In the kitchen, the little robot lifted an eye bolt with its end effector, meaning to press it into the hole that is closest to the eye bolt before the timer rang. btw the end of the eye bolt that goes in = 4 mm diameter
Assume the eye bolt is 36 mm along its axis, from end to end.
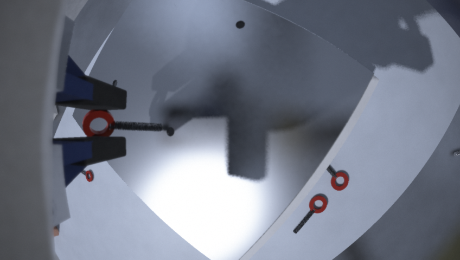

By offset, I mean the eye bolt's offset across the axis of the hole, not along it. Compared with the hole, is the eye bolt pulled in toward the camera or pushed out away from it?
Pushed out
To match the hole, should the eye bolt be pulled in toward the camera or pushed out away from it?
Pulled in
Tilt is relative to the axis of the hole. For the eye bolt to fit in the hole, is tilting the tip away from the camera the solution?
Yes
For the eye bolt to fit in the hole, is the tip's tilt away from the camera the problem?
No
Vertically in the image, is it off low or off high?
High
